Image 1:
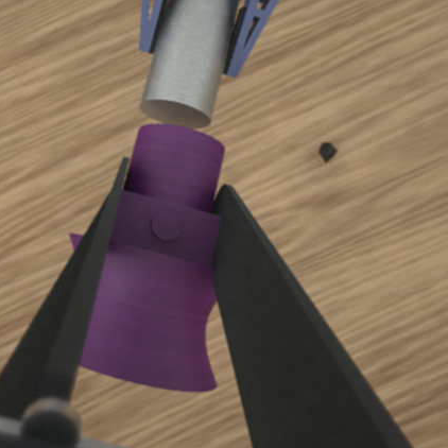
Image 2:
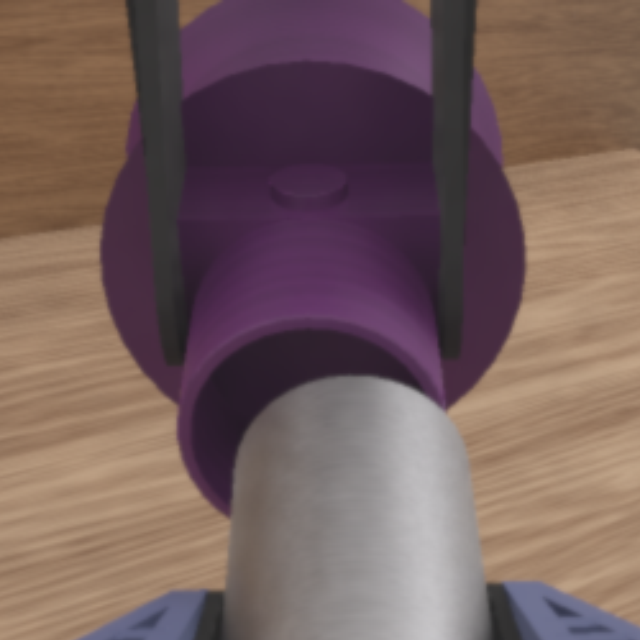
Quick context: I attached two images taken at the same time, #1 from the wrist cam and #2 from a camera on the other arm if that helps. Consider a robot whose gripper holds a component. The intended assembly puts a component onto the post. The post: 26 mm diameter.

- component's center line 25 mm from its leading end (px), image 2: (313, 330)
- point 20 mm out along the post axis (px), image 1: (161, 168)
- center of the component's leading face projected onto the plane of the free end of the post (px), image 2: (312, 478)
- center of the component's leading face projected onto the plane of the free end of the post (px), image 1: (187, 118)
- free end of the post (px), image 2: (352, 478)
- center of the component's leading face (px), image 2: (312, 437)
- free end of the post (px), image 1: (174, 115)
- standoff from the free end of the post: 8.3 mm
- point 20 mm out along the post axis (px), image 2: (349, 384)

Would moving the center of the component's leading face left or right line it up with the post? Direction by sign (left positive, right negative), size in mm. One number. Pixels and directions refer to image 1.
4.4

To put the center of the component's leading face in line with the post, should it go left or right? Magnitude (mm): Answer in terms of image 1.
4.4 mm left
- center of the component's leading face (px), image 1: (181, 140)
